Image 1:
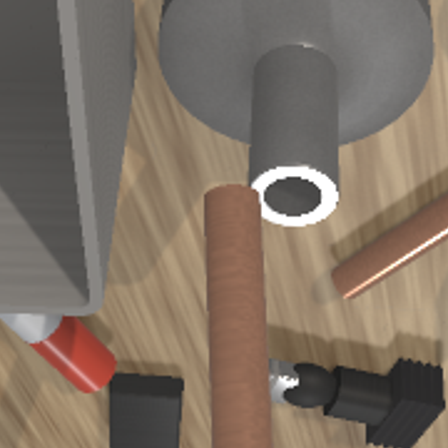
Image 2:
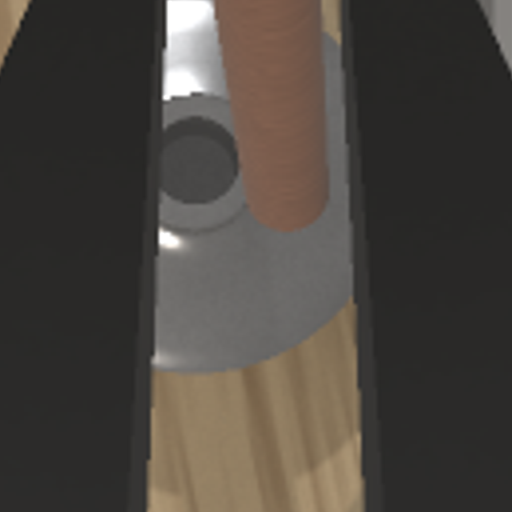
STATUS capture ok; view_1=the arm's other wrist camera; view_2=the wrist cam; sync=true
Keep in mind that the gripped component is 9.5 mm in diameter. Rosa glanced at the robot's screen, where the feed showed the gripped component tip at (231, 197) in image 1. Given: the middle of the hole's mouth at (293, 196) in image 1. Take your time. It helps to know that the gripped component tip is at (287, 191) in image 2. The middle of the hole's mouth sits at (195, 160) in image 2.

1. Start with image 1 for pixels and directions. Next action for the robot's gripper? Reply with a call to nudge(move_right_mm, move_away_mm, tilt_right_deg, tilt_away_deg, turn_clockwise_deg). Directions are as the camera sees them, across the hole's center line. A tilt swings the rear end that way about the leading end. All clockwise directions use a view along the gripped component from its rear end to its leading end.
nudge(10.3, 3.6, -5, -15, 0)
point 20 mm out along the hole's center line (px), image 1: (291, 288)
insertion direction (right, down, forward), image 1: [0.03, -0.86, 0.51]
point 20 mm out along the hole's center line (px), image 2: (196, 149)
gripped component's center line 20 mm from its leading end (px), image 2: (280, 131)
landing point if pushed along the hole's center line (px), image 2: (285, 192)
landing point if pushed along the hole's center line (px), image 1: (232, 180)
